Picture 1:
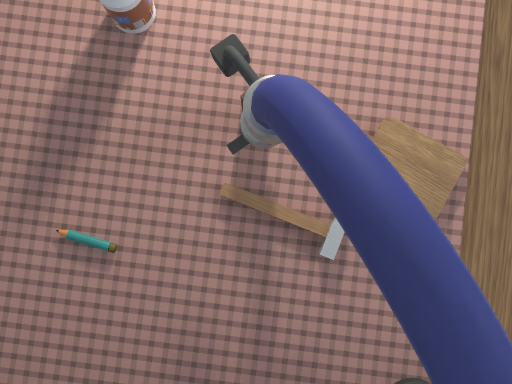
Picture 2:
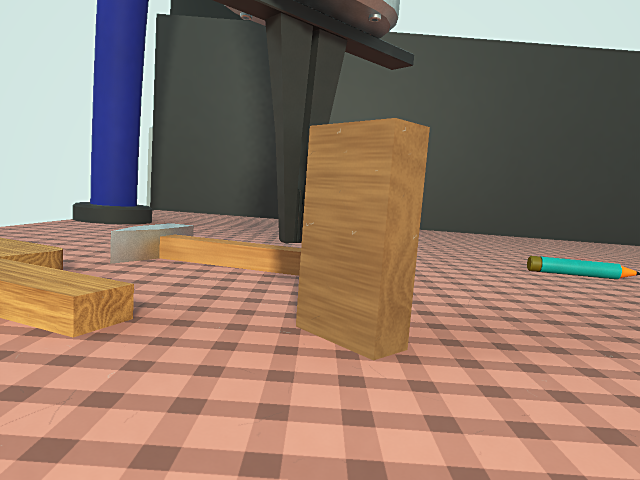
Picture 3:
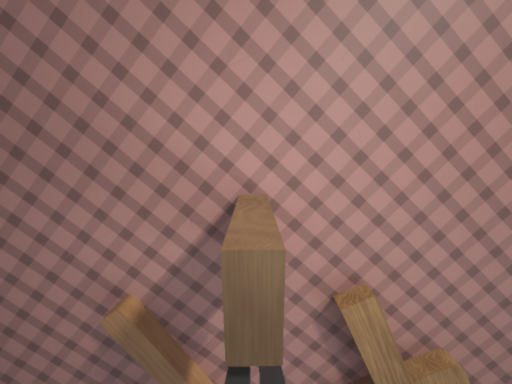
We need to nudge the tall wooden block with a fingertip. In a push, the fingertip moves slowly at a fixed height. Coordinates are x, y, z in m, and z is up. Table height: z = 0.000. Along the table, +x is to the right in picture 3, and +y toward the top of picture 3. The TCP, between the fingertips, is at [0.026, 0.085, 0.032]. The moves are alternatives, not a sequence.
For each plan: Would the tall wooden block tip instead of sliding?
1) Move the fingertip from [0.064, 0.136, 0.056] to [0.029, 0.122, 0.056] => Yes
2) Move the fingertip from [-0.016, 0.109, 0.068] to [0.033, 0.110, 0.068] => Yes
